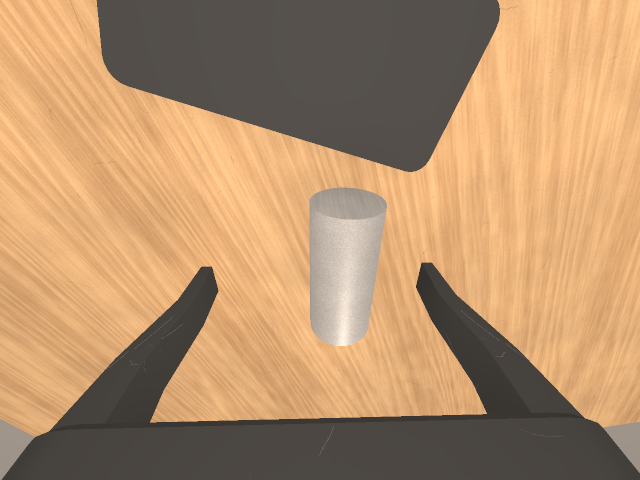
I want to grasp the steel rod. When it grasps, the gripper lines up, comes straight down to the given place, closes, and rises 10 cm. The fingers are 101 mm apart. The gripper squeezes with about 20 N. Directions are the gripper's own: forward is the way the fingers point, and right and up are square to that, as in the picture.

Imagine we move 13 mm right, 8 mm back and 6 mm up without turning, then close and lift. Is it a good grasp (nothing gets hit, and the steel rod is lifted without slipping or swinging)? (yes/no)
no

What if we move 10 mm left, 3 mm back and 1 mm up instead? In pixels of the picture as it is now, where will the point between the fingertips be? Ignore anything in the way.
[297, 279]
